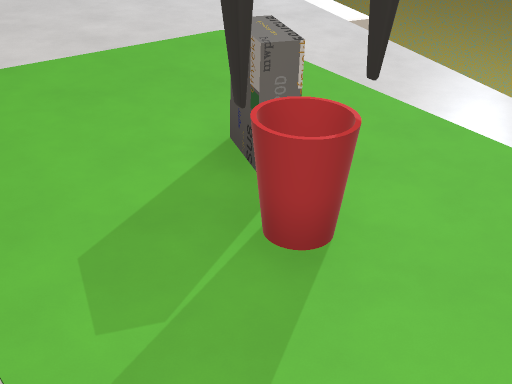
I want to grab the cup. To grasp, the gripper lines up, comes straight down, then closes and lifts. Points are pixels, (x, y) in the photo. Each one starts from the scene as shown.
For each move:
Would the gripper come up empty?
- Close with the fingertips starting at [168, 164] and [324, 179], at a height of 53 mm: Yes.
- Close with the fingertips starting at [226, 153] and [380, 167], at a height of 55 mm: No.
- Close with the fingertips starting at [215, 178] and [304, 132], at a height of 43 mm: Yes.
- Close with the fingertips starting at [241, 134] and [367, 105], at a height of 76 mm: No.
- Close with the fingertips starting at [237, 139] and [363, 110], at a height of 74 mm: No.
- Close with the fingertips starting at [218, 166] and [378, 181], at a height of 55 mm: Yes.
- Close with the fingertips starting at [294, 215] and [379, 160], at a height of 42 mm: Yes.
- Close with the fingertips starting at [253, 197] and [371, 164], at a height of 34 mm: No.
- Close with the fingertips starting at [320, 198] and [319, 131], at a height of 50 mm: No.
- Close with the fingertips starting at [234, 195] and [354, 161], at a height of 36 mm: No.
